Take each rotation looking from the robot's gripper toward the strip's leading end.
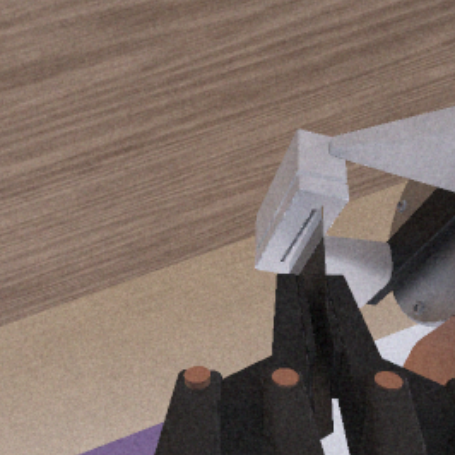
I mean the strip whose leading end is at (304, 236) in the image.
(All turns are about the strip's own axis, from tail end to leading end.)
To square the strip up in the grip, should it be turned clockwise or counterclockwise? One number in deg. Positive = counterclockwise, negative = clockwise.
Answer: 13.9

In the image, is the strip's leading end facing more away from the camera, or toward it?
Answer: away

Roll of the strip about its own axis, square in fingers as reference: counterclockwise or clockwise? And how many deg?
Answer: clockwise, 13.9 degrees
